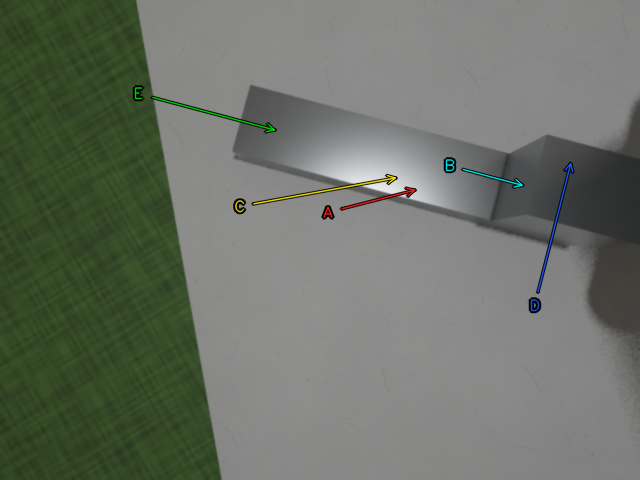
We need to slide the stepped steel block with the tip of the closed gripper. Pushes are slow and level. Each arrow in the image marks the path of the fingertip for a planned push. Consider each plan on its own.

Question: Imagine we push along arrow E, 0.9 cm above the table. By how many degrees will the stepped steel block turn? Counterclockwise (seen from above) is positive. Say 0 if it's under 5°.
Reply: 0

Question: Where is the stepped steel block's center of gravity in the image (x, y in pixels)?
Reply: [461, 176]

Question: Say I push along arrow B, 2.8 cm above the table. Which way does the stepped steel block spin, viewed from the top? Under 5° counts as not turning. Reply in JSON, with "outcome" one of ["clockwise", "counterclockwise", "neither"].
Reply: {"outcome": "neither"}
